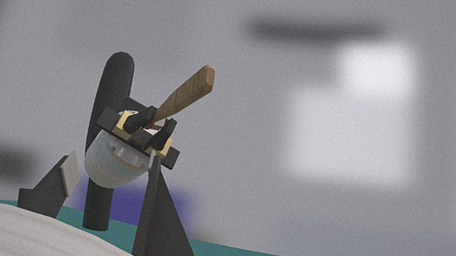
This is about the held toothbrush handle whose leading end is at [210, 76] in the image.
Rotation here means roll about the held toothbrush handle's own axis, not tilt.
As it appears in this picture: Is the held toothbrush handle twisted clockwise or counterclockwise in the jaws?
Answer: counterclockwise
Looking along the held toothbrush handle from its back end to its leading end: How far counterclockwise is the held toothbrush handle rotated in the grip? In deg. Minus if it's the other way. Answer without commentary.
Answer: -20
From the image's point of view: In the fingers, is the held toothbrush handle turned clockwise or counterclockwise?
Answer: counterclockwise
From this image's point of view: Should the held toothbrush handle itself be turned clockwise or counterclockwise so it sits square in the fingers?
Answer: clockwise
